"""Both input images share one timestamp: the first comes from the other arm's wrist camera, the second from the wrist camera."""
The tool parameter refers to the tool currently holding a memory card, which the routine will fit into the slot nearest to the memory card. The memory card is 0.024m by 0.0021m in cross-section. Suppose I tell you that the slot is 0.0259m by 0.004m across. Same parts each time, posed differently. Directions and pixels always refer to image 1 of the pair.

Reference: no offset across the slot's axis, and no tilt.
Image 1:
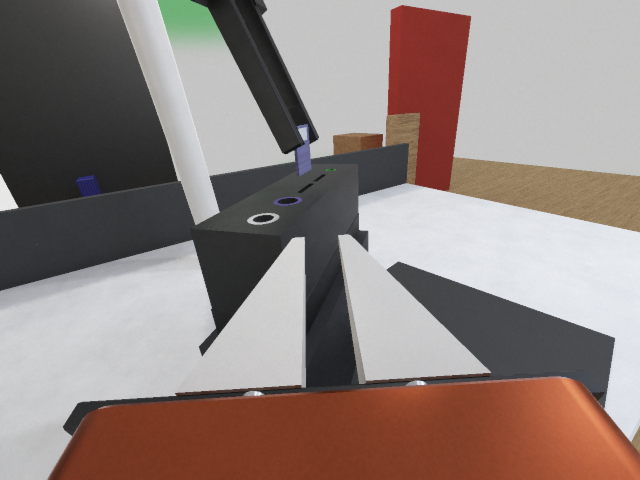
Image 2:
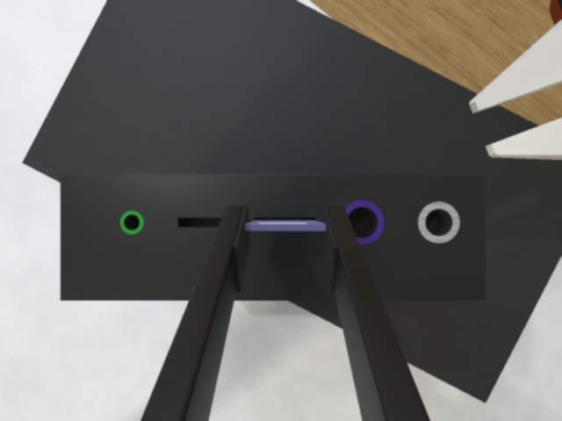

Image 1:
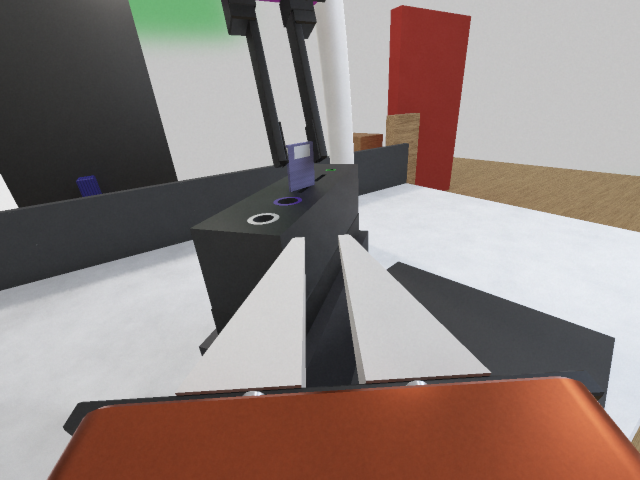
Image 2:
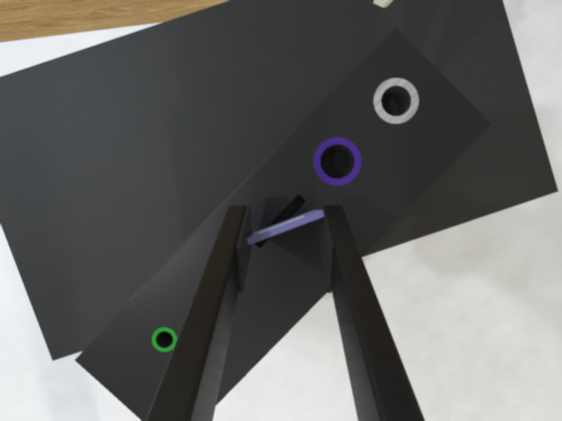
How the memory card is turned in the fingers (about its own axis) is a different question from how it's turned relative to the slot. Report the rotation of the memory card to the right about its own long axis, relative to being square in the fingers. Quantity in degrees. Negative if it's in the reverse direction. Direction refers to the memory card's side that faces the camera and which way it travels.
20.5
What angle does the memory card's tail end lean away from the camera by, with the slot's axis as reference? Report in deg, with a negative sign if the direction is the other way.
-2.3

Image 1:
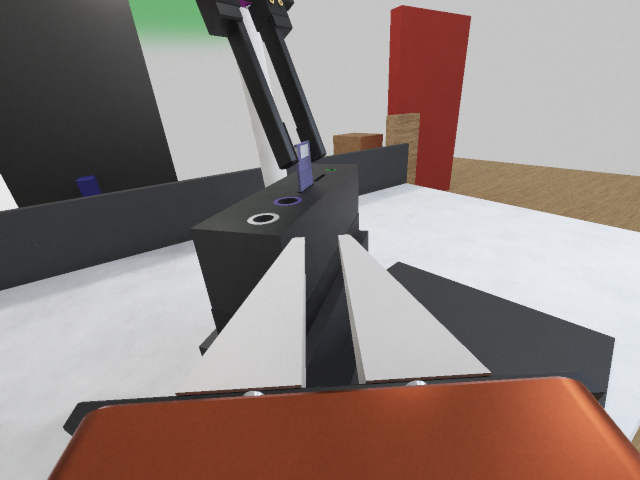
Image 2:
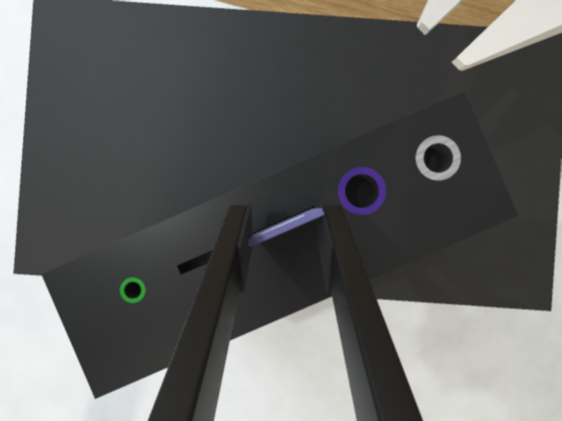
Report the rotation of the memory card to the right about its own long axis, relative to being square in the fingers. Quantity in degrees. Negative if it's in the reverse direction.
23.4
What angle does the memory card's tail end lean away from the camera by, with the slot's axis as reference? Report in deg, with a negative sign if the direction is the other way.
0.0
